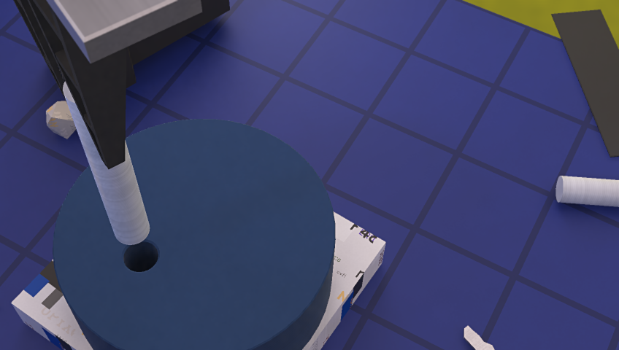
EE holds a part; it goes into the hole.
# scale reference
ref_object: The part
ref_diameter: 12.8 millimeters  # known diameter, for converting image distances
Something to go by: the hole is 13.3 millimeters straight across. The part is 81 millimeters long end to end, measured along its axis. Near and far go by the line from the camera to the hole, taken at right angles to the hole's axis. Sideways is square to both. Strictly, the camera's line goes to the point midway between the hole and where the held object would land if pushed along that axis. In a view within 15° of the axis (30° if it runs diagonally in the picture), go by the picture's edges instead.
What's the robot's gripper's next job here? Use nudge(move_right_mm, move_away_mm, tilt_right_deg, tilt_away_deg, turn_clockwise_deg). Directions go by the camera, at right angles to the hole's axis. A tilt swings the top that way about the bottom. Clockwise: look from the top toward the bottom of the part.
nudge(0.1, 0.0, 0, 0, 0)
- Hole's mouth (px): (140, 255)
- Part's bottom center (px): (132, 229)
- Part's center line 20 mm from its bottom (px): (122, 200)
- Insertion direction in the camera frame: [-0.02, 0.55, 0.83]
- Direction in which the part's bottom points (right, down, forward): [-0.02, 0.55, 0.84]
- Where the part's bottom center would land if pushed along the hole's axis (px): (140, 255)
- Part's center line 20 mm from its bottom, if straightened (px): (122, 200)
